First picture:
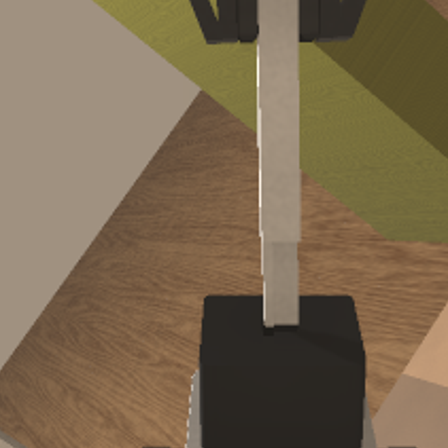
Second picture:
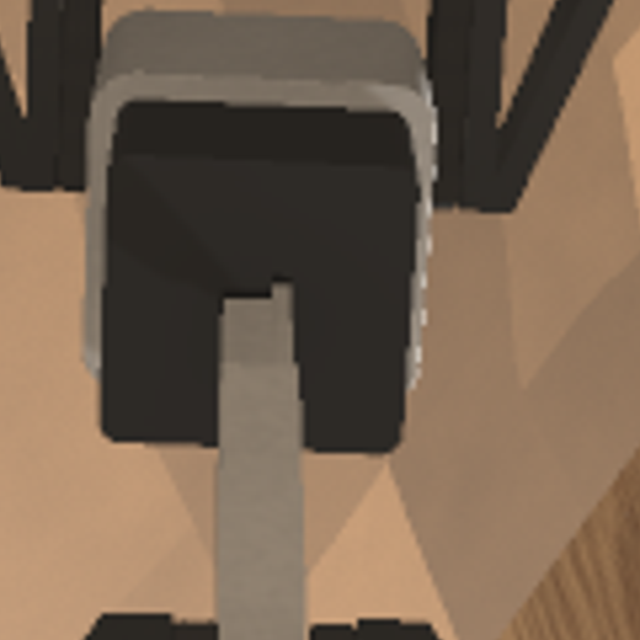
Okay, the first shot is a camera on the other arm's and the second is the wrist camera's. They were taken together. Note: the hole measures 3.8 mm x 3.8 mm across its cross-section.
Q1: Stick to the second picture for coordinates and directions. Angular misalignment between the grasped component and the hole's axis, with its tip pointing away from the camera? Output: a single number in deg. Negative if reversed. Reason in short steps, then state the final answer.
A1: Tip at (256, 310)
20 mm back along its center line: (259, 560)
If it were straight, that would be at (256, 467)
The difference has a component of 99.2 px away from the camera
At about 18.97 px/mm, that's 99.2 / 18.97 = 5.2 mm
Its back end leans asin(5.2 / 20) = 15° that way, so its tip points toward the camera
Answer: -15
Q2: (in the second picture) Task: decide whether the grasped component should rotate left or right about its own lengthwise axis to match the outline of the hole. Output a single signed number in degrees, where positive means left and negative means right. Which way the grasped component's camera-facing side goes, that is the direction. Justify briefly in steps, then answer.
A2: Across its tip, its midline runs from (222, 310) to (289, 311)
Matched to the hole, that would run from (222, 309) to (289, 312)
So it's rolled about 1° left
Answer: -1
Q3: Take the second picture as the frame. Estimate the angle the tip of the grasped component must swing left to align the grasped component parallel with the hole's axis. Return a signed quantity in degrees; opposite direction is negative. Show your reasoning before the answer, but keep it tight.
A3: Tip at (256, 310)
20 mm back along its center line: (259, 560)
If it were straight, that would be at (256, 467)
The difference has a component of 2.8 px right
At about 20.95 px/mm, that's 2.8 / 20.95 = 0.1 mm
Its back end leans asin(0.1 / 20) = 0° that way
Answer: 0
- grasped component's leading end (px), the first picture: (281, 322)
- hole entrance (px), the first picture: (280, 327)
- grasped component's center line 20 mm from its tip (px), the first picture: (278, 134)
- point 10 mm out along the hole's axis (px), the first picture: (281, 241)
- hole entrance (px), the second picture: (256, 307)
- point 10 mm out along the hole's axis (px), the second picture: (256, 380)
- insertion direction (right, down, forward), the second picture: [0.03, -0.32, 0.95]
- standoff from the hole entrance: 0.6 mm
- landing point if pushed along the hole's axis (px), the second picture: (256, 306)
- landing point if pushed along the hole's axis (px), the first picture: (280, 327)
